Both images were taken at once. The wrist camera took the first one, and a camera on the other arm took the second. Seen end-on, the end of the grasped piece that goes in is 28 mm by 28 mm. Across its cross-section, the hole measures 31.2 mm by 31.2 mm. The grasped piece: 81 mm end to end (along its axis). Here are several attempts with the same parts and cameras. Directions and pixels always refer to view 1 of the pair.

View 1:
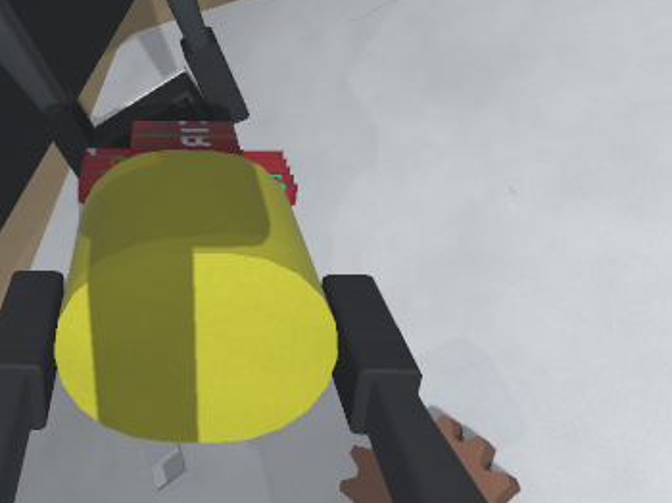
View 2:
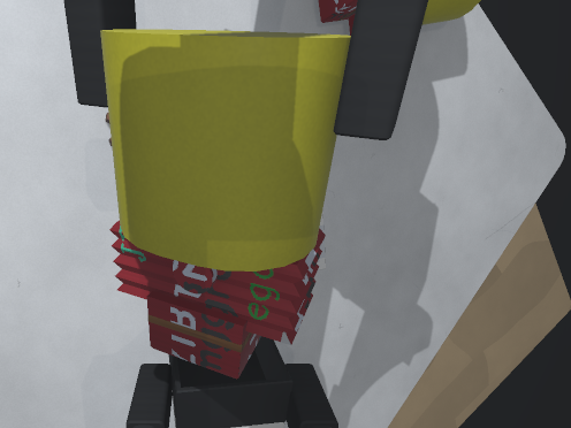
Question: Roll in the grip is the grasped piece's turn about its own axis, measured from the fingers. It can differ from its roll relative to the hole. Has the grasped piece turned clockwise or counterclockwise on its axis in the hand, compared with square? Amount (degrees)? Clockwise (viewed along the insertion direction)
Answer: 0°
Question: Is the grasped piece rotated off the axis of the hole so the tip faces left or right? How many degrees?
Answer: right, 1°

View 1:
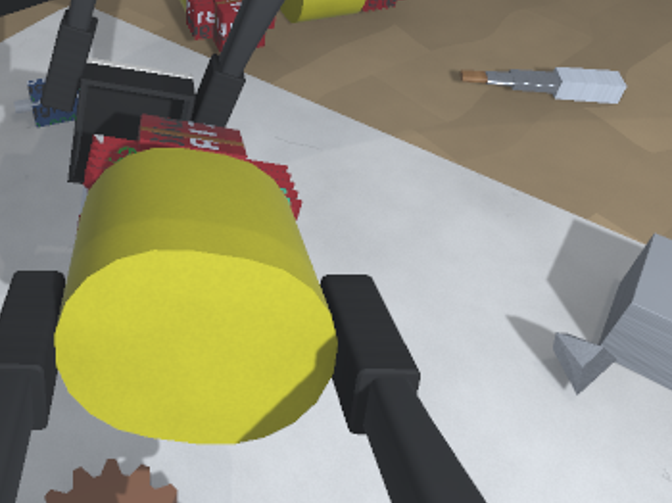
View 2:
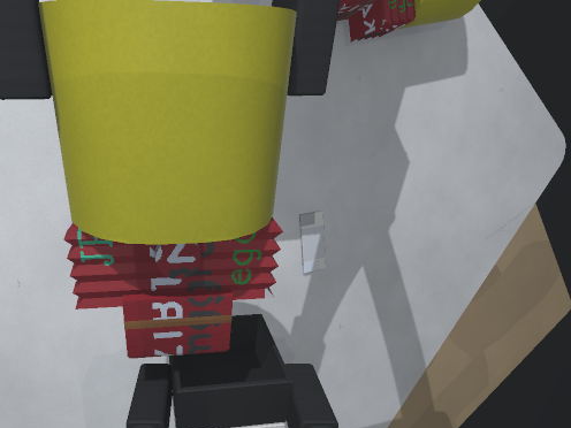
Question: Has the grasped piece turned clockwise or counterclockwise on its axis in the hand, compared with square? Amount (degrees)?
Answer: clockwise, 9°
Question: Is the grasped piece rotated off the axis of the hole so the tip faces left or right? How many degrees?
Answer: 0°

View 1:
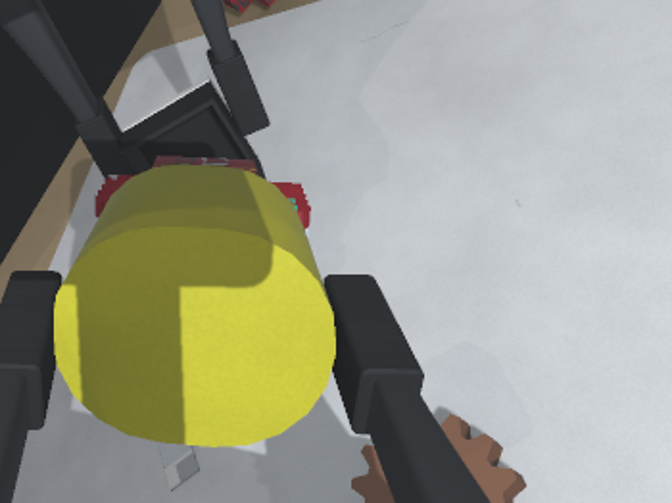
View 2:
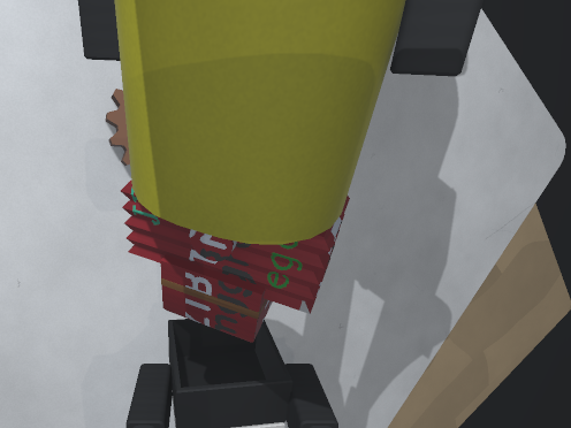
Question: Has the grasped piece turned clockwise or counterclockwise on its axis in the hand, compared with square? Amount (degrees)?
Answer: clockwise, 1°
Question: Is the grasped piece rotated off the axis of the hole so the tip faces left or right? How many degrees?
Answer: right, 4°

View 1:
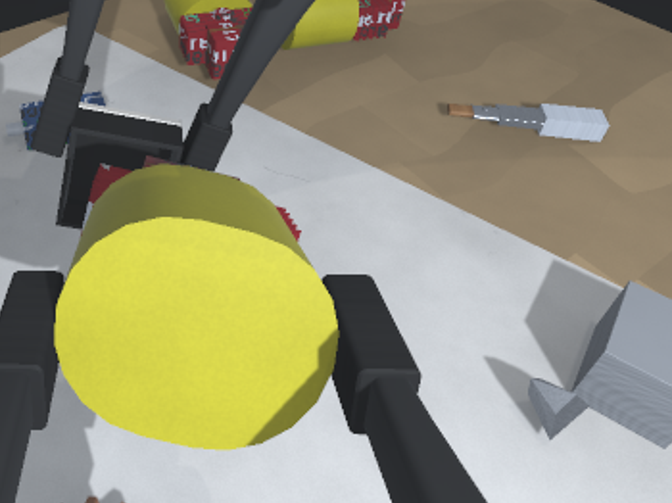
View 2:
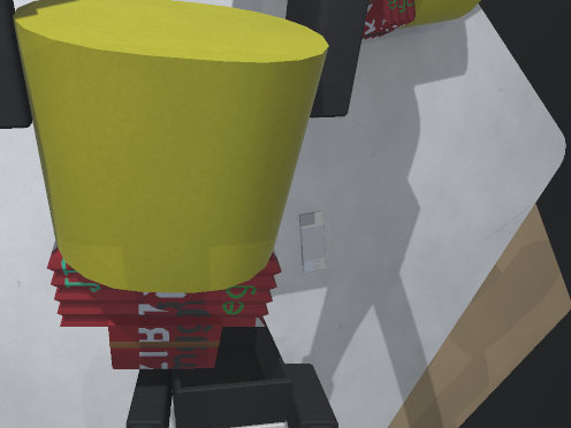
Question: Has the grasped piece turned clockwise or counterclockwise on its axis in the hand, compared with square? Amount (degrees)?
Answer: clockwise, 13°
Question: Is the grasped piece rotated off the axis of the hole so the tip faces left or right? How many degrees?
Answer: 0°

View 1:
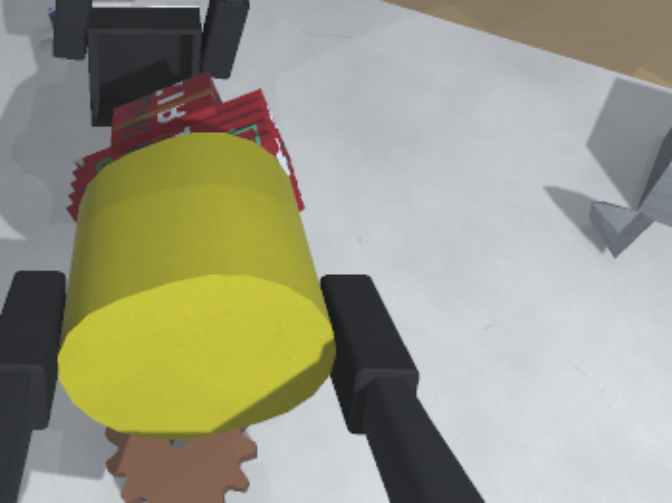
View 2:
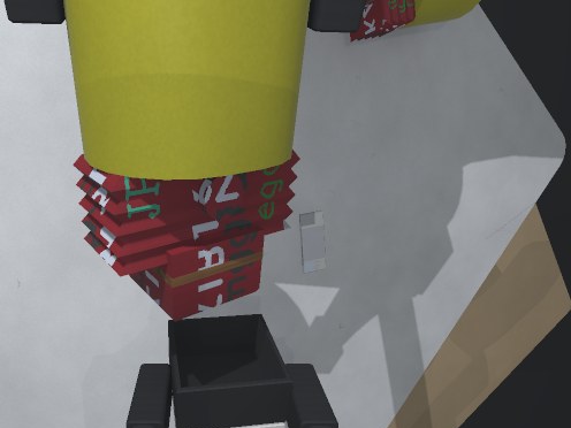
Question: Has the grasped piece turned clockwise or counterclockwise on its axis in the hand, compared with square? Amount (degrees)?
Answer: counterclockwise, 25°
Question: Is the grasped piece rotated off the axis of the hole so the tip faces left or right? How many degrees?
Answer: 0°
